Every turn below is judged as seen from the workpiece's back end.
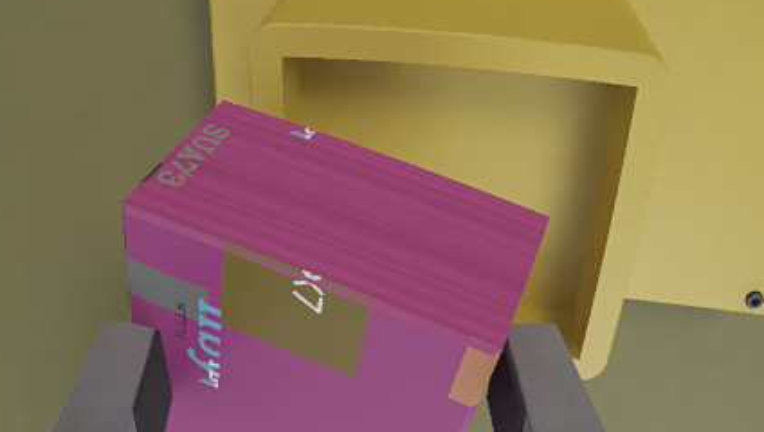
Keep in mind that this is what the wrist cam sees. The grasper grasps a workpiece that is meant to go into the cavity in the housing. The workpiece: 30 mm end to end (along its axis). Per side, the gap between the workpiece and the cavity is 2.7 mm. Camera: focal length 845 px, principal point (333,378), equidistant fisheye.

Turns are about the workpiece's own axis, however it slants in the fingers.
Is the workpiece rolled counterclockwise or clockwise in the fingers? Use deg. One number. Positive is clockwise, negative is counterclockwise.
8

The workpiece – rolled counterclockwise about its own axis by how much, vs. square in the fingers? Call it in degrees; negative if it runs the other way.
-8
